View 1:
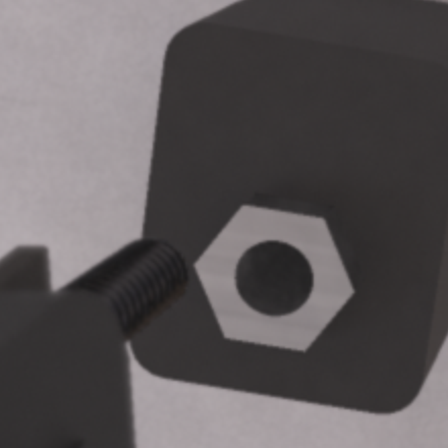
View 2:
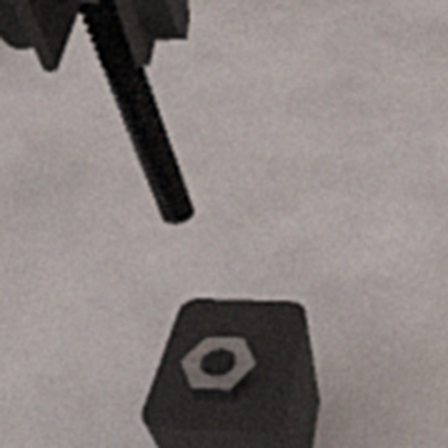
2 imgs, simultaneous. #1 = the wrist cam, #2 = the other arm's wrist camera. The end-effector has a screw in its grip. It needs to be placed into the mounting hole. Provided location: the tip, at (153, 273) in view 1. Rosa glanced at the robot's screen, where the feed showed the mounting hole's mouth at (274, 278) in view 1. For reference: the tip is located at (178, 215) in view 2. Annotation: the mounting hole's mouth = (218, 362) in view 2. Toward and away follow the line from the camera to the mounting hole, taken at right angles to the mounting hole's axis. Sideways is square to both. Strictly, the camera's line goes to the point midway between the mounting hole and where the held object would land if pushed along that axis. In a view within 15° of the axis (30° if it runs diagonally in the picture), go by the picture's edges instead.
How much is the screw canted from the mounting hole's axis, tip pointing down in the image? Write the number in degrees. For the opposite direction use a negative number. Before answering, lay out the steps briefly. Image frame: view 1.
Tip at (153, 273)
10 mm back along its center line: (96, 313)
If it were straight, that would be at (103, 317)
The difference has a component of 3.6 px up in the image
At about 13.69 px/mm, that's 3.6 / 13.69 = 0.3 mm
Its back end leans asin(0.3 / 10) = 2° that way, so its tip points down in the image
Final answer: 2
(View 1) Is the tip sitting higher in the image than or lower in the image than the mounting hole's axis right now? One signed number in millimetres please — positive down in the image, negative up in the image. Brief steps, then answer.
Tip at (153, 273), mounting hole at (274, 278)
Gap along the axis ≈ 28.4 mm
Pushed straight in, it lands at (259, 179)
Its miss has a component of 99.5 px up in the image
Scale that way ≈ 10.3 px/mm
Offset = 99.5 / 10.3 = 9.7 mm
Final answer: -9.7
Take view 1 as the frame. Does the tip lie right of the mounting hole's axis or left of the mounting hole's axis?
left
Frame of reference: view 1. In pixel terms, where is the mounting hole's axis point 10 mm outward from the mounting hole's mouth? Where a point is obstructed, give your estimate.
(242, 314)
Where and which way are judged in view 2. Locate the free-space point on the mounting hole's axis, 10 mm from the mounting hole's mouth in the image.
(206, 327)
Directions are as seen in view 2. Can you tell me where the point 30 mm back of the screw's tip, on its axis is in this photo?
(108, 30)
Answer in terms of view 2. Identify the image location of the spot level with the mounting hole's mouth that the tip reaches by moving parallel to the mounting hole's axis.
(215, 327)
